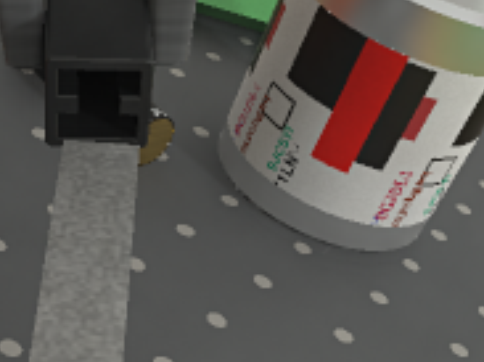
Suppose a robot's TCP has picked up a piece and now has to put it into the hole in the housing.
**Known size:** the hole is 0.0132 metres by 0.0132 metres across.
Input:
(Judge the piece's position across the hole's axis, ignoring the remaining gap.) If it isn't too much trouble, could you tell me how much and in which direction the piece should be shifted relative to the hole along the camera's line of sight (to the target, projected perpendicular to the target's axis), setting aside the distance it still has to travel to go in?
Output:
1.6 mm toward the camera
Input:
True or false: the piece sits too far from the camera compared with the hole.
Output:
True
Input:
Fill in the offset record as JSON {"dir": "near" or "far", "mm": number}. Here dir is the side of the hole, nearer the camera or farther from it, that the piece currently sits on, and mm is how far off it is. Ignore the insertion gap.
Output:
{"dir": "far", "mm": 1.6}
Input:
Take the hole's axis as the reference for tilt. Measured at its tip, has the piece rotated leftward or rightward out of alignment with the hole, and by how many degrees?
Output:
Rightward, 6°
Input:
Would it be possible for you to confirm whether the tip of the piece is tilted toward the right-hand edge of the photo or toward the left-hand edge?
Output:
It is tilted toward the right-hand edge.
